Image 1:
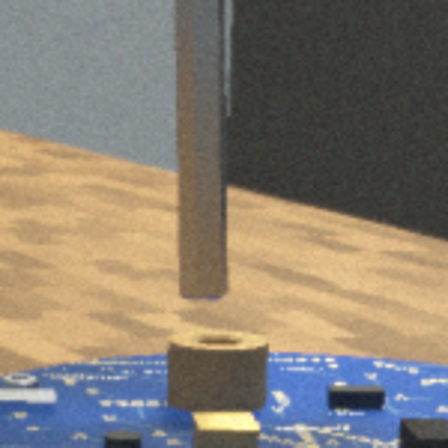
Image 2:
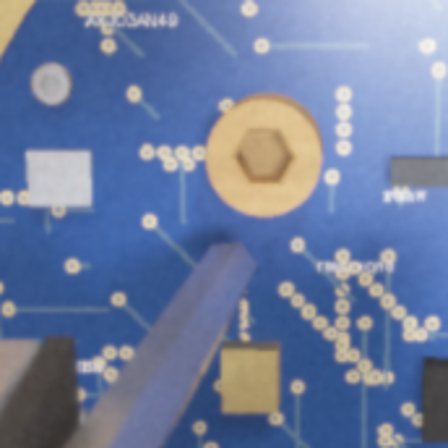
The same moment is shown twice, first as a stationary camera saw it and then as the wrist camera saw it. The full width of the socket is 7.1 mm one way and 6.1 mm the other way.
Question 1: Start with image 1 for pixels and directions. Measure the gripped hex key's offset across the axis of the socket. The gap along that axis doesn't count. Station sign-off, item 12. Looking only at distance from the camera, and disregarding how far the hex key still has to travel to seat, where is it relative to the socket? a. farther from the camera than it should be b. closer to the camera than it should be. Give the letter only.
b
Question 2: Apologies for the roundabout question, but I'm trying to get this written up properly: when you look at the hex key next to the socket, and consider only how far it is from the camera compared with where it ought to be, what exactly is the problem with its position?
It's too close to the camera
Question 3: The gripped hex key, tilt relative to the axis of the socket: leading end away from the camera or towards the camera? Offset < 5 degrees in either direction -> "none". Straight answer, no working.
none
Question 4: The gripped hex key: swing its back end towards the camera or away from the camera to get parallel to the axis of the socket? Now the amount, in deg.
0 degrees
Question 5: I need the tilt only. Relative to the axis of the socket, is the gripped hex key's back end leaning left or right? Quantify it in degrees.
2 degrees left
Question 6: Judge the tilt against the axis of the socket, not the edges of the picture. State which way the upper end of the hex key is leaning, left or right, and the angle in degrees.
Left, 2 degrees
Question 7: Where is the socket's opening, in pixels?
[218, 339]
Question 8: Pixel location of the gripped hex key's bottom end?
[203, 297]
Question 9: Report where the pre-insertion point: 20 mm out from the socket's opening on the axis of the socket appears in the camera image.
[223, 196]
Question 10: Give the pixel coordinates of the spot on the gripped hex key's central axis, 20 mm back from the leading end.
[201, 145]
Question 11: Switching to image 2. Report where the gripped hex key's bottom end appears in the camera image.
[230, 267]
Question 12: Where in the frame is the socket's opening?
[263, 158]
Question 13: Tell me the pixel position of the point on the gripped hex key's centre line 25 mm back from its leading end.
[198, 317]
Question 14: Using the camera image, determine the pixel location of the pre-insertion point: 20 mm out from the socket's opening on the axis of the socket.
[251, 185]
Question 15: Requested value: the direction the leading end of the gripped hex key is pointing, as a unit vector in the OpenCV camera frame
[0.08, -0.28, 0.96]
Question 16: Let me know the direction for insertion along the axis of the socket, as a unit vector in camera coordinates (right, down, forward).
[0.04, -0.29, 0.96]
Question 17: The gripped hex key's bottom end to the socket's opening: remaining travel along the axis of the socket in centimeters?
0.80 cm
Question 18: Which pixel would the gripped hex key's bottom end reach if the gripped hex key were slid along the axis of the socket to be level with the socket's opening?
[235, 253]
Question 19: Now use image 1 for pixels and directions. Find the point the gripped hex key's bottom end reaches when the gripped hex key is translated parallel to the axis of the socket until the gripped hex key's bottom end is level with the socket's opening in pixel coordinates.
[201, 356]
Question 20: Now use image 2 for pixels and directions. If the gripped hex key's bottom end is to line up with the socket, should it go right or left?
right
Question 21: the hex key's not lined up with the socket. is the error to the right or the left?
to the left
